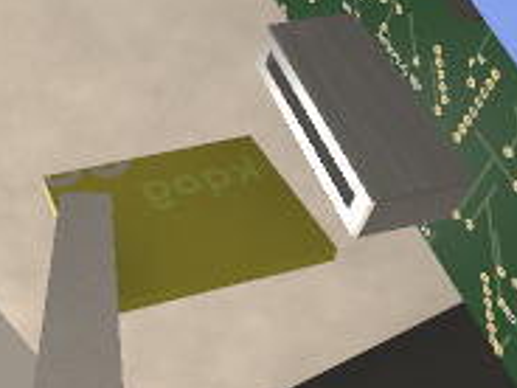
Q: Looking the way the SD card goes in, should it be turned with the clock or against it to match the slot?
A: With it
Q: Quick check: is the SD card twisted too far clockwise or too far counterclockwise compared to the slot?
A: counterclockwise
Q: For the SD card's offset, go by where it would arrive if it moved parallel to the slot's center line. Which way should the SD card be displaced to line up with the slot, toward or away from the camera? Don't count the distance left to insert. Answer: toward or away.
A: toward
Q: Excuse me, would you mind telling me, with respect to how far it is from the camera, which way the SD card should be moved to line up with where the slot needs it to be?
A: Nearer the camera
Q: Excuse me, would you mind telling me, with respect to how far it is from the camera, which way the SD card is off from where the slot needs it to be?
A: Too far from the camera
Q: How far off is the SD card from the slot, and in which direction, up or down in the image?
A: 8 mm down
